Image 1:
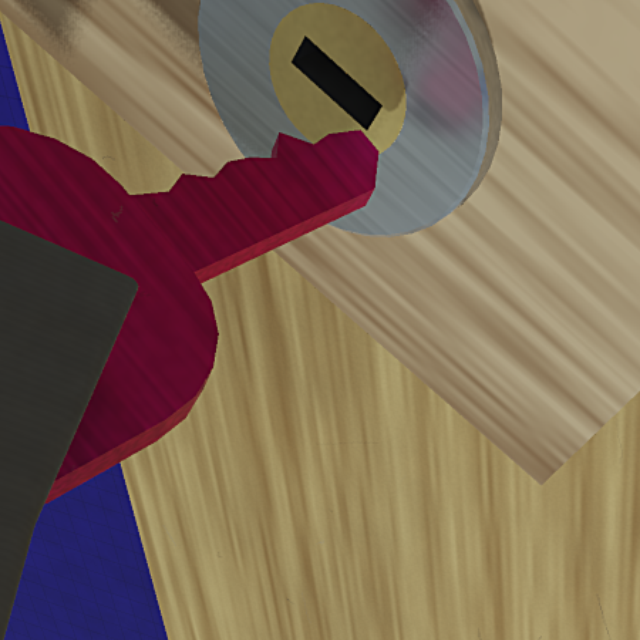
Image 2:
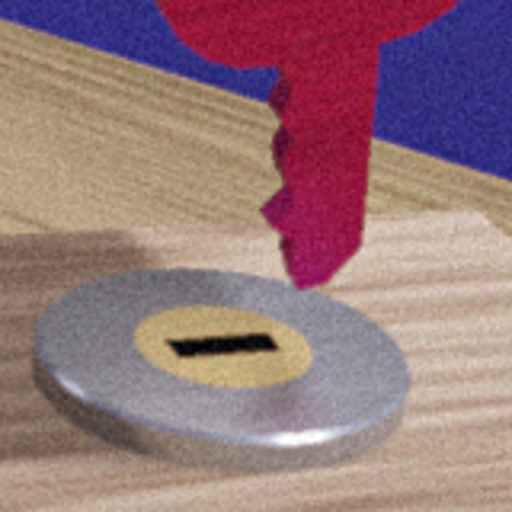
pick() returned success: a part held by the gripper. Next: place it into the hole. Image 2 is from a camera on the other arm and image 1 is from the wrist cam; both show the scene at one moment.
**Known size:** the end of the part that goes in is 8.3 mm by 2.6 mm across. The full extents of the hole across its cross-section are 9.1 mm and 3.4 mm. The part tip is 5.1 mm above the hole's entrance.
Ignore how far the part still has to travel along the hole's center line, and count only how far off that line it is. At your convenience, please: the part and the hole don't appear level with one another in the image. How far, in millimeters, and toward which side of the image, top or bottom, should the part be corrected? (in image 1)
Toward the top, 6 mm
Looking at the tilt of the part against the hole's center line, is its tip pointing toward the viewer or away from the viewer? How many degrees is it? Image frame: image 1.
14° toward
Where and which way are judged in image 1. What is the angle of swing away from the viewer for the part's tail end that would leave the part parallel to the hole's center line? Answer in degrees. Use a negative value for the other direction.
-14
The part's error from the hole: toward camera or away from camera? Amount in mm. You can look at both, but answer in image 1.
Toward camera, 3 mm.
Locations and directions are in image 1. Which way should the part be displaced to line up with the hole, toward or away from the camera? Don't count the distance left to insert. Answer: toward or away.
away
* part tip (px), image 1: (365, 149)
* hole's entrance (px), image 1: (336, 83)
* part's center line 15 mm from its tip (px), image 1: (224, 210)
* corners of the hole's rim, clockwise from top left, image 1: (305, 35), (383, 105), (367, 131), (291, 62)
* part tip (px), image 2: (305, 278)
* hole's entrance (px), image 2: (223, 345)
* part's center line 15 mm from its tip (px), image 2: (315, 119)
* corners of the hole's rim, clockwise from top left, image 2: (163, 340), (267, 332), (283, 351), (178, 359)
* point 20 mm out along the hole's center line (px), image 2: (256, 104)
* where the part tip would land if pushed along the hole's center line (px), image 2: (296, 336)
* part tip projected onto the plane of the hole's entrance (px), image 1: (395, 130)
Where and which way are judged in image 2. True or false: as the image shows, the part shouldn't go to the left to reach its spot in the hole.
False
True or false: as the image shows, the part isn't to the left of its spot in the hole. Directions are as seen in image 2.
True
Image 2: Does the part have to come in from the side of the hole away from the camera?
Yes
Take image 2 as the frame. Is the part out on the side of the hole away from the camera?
Yes
